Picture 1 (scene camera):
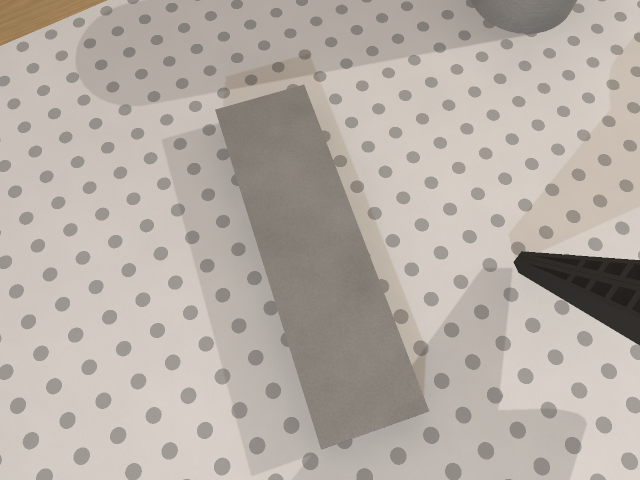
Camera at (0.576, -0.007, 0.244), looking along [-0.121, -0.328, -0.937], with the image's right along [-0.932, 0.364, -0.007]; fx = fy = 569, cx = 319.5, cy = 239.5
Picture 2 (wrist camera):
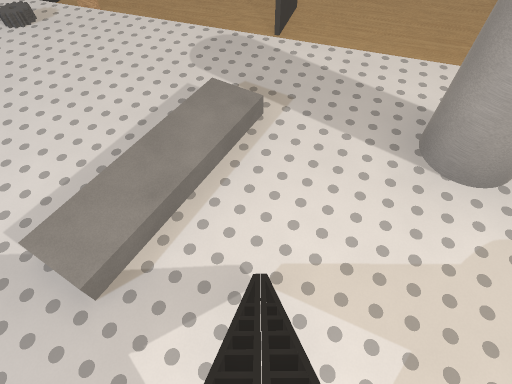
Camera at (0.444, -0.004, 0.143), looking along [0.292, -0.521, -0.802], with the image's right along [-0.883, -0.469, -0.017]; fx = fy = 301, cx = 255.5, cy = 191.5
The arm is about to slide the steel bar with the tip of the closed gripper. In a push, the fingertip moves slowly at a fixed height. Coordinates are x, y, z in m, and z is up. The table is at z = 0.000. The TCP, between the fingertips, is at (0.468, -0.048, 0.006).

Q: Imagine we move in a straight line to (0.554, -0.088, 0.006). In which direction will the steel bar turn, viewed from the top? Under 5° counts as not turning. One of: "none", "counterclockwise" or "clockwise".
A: none

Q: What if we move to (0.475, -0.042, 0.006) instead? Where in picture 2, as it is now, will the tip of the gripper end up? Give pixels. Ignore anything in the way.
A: (240, 285)
